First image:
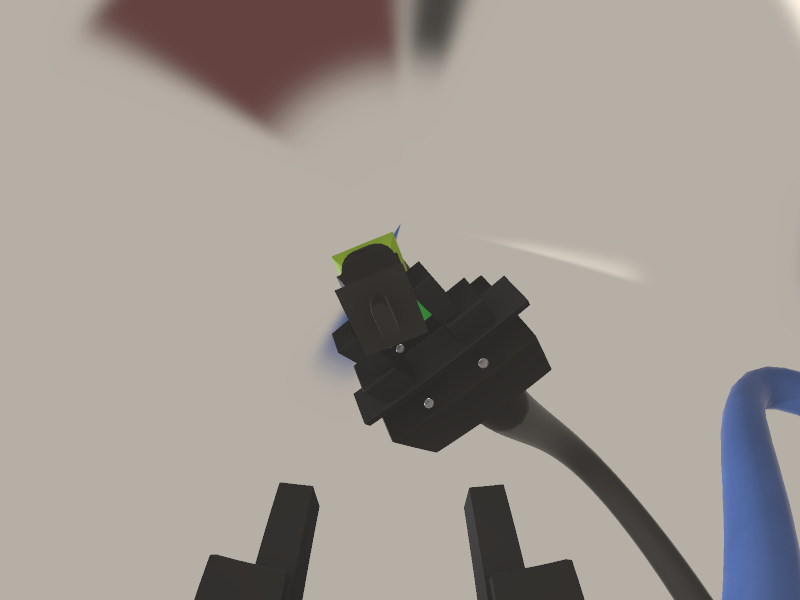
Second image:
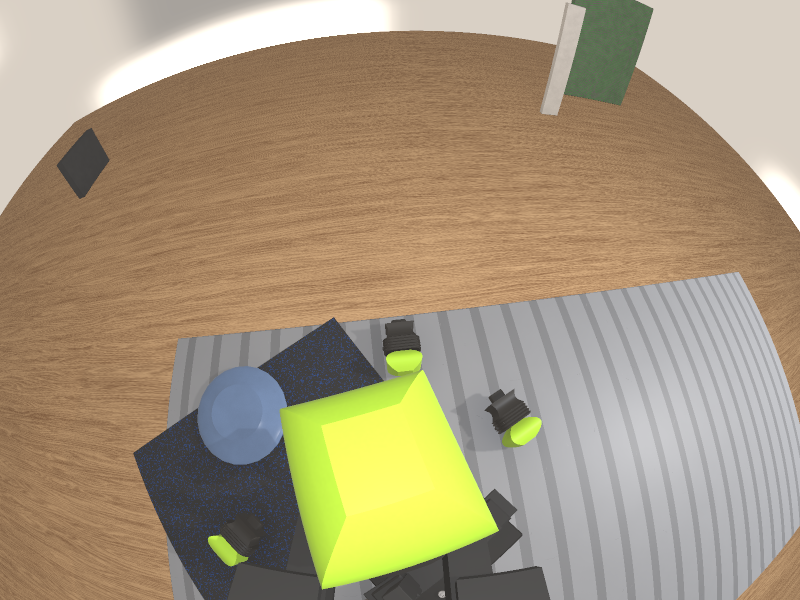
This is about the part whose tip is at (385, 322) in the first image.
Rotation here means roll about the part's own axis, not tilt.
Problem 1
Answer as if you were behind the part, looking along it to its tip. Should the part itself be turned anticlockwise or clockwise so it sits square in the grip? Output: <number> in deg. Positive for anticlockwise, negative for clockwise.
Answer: -19

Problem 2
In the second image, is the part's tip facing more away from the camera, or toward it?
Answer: away

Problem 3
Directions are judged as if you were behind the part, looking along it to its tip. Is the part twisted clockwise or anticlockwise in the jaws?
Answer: anticlockwise
